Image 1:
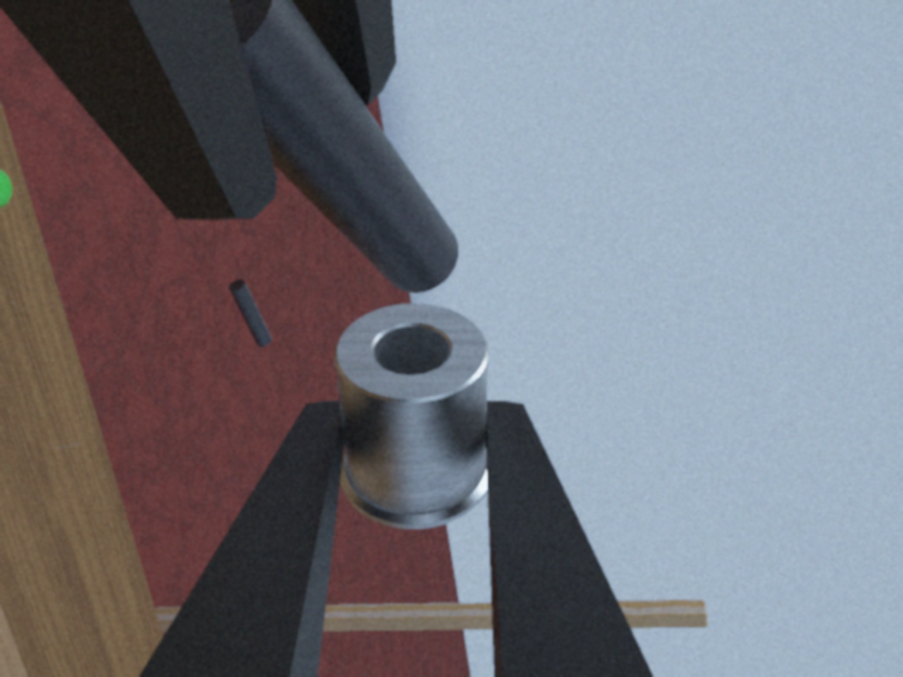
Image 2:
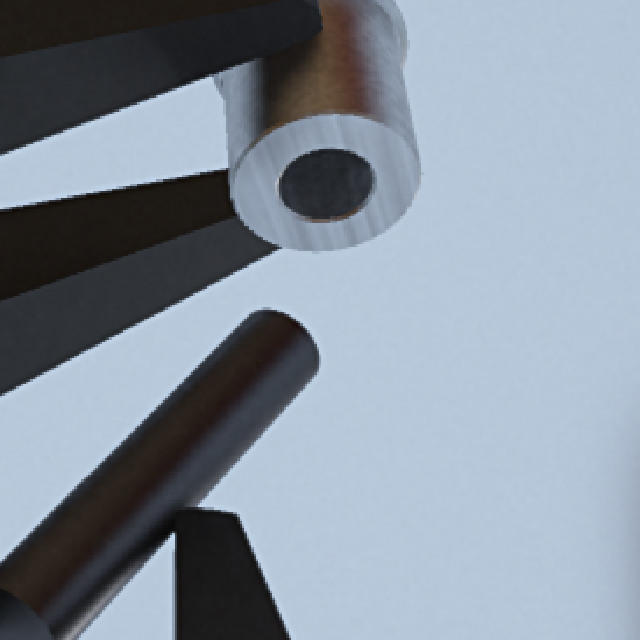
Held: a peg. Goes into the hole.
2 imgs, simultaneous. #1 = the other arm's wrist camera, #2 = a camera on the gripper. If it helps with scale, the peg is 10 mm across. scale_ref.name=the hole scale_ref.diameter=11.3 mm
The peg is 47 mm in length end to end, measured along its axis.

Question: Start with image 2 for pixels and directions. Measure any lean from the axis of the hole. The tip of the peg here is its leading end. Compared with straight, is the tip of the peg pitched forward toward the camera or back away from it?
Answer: The tip is pitched back away from the camera.
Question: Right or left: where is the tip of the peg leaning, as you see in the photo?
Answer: right
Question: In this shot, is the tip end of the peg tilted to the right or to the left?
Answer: It's tilted to the right.
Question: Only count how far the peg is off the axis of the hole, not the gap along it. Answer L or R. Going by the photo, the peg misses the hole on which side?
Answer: L
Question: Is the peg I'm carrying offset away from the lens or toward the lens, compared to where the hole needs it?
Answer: It's offset away from the lens.
